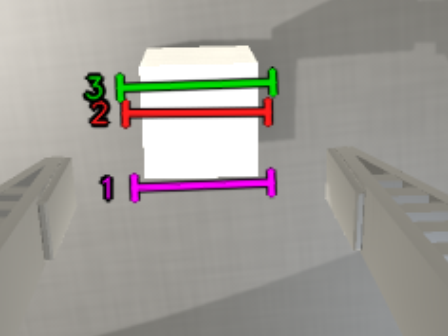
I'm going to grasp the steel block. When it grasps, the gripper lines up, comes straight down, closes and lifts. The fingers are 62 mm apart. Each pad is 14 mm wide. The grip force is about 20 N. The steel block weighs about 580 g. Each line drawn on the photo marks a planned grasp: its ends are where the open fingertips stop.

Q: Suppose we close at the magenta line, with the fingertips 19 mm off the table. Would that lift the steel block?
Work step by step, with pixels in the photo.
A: Open fingertips: (134, 187) and (271, 182)
Way in: clear.
Between the pads: nothing. They close 4 mm to the side of it.
Answer: No.
